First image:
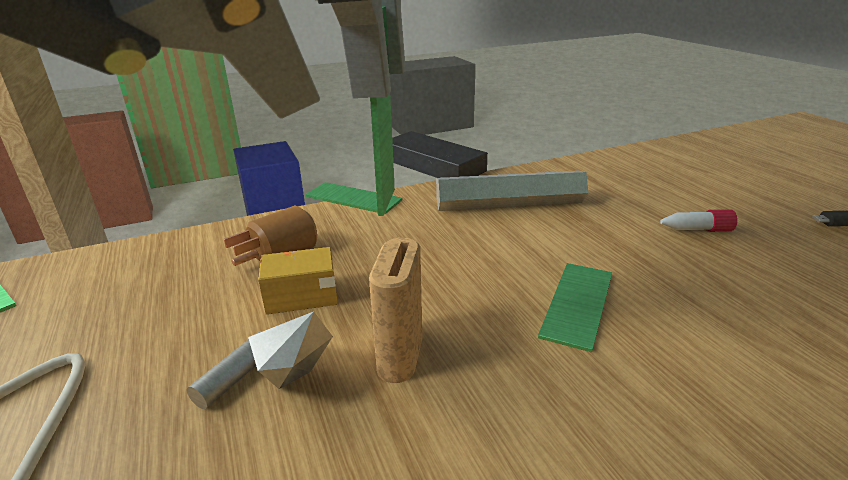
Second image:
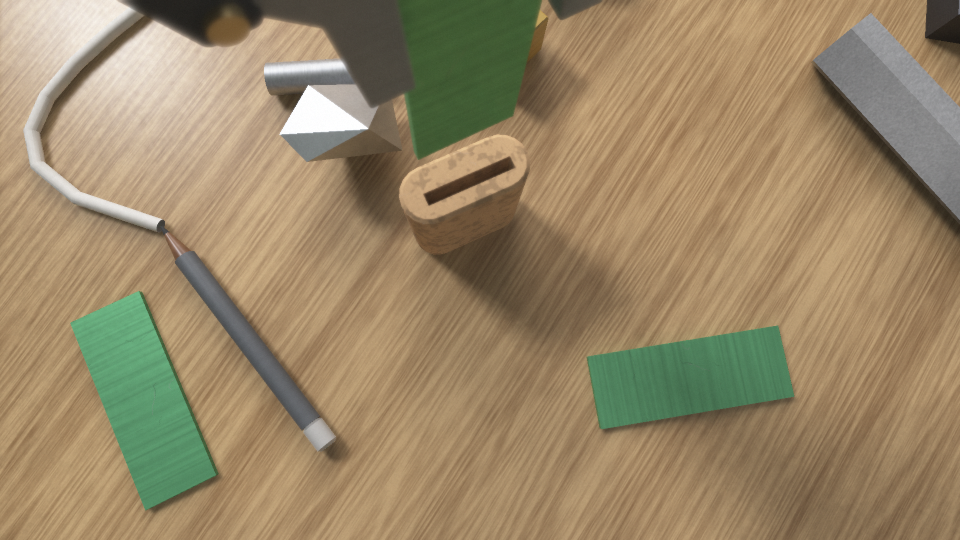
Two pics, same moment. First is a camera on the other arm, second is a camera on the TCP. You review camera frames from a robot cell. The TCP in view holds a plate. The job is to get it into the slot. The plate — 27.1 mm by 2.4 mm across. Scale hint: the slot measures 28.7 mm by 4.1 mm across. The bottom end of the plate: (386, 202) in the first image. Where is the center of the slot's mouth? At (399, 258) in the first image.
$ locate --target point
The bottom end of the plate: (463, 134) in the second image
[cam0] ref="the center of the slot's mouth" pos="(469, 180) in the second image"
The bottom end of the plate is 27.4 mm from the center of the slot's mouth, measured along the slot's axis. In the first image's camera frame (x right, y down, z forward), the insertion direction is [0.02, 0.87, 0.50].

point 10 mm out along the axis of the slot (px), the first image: (398, 238)
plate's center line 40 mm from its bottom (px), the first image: (381, 107)
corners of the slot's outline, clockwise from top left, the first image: (400, 242), (409, 242), (397, 276), (388, 275)
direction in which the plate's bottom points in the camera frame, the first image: [0.02, 0.88, 0.47]
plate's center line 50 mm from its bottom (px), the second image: (470, 21)
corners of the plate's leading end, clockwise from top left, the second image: (413, 152), (508, 108), (513, 116), (418, 160)
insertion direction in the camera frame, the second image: [-0.02, 0.14, 0.99]
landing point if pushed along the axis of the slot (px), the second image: (464, 168)
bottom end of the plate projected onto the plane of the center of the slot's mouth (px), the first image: (390, 257)
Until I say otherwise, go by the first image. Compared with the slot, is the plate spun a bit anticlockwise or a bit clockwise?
anticlockwise
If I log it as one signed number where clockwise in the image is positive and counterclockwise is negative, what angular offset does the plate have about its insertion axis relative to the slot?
-2°
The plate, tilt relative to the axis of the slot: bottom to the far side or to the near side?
near side
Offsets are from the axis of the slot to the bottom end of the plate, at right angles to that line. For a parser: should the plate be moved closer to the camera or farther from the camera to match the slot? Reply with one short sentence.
It should be moved closer to the camera.
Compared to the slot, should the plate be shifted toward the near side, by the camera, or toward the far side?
Toward the near side, 1.1 mm.
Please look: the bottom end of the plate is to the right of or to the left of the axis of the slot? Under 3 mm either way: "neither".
left
